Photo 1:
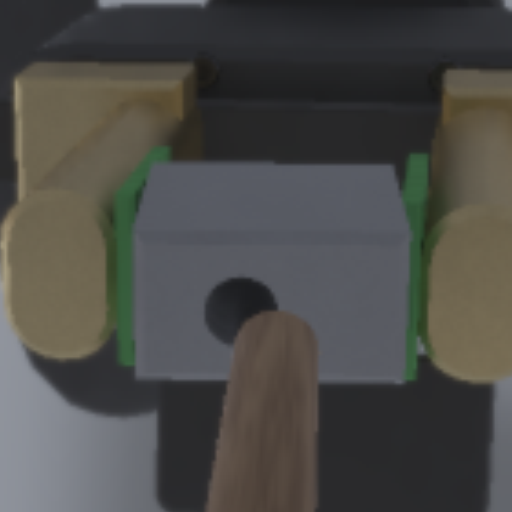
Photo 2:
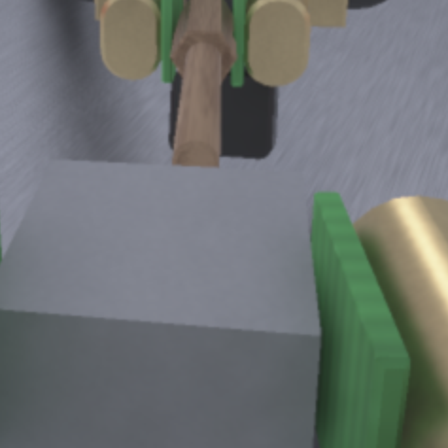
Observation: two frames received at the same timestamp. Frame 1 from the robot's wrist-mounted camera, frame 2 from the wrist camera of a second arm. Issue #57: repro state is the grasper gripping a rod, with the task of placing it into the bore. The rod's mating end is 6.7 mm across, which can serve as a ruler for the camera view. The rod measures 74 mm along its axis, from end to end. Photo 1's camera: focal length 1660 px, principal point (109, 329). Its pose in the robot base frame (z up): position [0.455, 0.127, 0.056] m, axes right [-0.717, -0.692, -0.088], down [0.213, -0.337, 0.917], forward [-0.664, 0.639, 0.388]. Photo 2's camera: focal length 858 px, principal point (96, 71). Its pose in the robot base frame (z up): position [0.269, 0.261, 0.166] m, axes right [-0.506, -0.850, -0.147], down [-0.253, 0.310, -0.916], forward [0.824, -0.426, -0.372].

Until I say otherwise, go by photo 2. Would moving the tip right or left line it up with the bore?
Left
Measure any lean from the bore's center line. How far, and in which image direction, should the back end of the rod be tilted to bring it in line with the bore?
2° to the right
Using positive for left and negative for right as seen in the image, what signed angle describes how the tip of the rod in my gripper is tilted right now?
-2°
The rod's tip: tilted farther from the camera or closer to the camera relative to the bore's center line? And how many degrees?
1° closer
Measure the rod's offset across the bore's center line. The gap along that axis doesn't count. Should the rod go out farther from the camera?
No
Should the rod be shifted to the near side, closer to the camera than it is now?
Yes
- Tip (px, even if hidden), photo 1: (276, 347)
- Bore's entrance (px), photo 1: (241, 312)
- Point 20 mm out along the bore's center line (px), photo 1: (236, 388)
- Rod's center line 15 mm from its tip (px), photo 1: (269, 417)
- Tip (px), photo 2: (195, 164)
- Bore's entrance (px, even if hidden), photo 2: (149, 220)
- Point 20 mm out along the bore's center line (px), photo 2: (167, 143)
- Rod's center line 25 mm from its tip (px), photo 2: (200, 99)
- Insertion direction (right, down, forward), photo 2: [-0.17, 0.35, -0.92]
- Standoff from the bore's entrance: 27.1 mm
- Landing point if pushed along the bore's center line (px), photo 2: (179, 272)
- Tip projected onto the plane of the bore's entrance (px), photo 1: (276, 249)
